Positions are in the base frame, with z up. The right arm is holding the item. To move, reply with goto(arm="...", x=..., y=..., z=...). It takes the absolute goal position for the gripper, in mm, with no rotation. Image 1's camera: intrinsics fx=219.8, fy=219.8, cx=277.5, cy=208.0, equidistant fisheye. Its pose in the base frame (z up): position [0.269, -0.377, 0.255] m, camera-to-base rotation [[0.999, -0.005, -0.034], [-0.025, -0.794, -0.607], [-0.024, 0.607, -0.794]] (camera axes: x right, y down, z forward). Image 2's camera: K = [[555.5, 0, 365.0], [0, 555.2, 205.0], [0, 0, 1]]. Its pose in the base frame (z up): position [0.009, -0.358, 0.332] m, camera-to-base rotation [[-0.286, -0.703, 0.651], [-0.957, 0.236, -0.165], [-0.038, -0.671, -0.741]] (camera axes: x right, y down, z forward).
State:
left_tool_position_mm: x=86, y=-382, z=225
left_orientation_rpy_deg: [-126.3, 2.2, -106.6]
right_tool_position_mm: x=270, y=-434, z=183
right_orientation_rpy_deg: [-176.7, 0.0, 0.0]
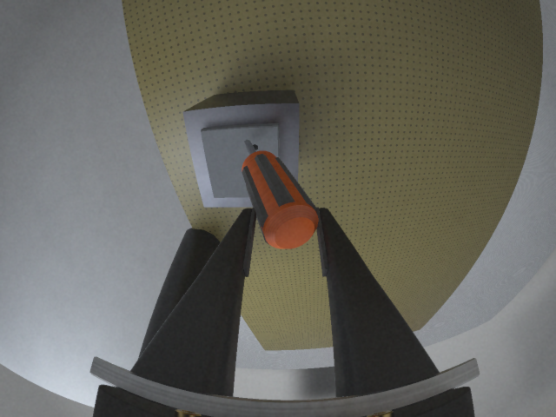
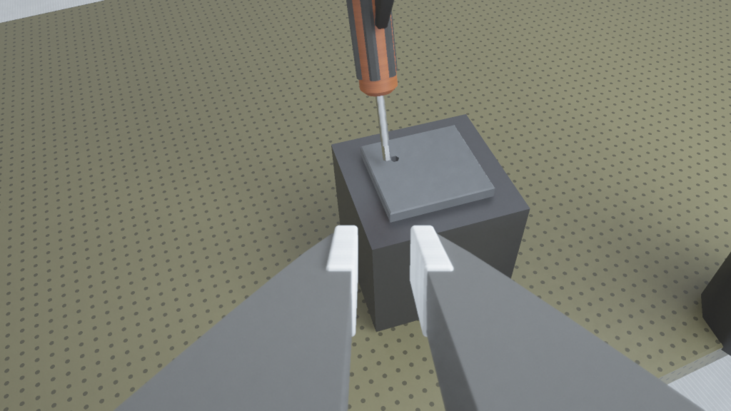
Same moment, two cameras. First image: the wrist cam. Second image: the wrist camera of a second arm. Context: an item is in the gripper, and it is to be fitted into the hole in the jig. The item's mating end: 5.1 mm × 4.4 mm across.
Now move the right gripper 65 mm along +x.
goto(arm="right", x=335, y=-434, z=183)
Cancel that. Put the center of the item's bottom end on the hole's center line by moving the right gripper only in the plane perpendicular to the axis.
goto(arm="right", x=275, y=-440, z=183)
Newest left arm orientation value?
[-126.3, 2.2, -106.6]
